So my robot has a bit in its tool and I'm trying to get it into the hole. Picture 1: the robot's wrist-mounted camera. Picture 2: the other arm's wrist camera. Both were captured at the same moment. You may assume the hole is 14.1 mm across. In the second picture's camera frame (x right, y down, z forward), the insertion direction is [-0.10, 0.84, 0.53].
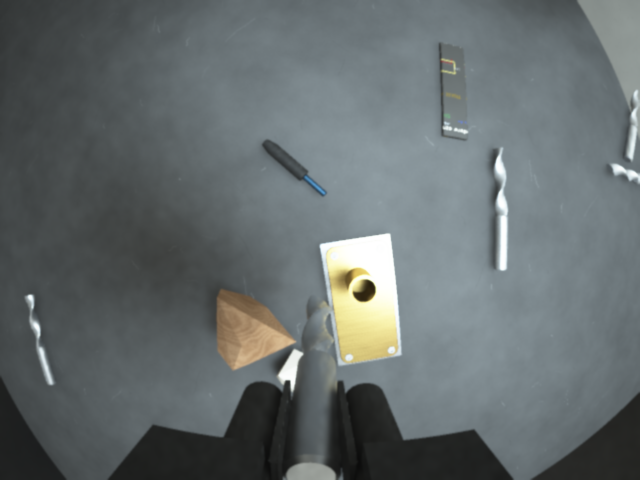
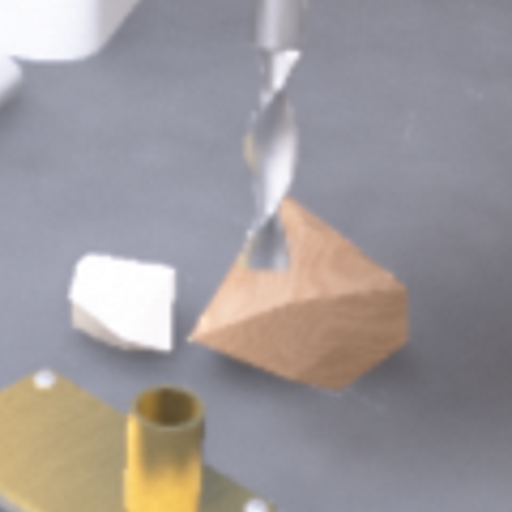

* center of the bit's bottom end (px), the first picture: (319, 304)
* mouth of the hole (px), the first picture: (364, 290)
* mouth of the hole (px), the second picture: (168, 407)
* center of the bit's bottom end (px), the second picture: (264, 266)
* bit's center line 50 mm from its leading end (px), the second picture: (275, 54)
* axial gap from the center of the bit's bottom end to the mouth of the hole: 29.5 mm
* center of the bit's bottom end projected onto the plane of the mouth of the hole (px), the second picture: (253, 372)
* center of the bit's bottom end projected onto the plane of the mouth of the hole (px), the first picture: (319, 288)
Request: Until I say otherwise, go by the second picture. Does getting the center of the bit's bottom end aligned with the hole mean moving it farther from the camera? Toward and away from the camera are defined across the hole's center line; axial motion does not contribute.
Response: no
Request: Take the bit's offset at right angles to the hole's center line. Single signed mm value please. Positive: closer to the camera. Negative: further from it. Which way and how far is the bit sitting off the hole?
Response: -16.0
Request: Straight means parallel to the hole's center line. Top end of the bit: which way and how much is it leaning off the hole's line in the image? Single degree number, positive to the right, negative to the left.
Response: -2°
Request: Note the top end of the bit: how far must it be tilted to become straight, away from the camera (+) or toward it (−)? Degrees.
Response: -4°
